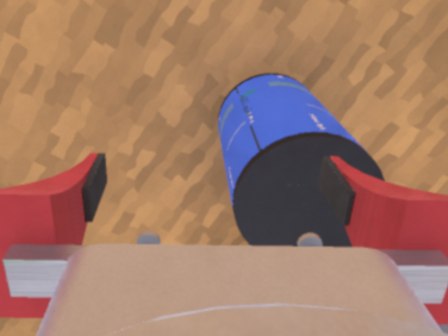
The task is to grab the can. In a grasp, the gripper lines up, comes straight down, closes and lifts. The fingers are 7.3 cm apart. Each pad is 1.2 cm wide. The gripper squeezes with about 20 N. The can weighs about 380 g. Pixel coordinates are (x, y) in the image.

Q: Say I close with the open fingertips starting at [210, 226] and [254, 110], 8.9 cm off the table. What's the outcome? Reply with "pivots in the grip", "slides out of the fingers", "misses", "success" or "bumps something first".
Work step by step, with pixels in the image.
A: Way in: clear.
The fingers overlap it by 2.1 cm from their tips.
They meet a corner or a slope.
That's too steep for friction to hold.
Answer: slides out of the fingers
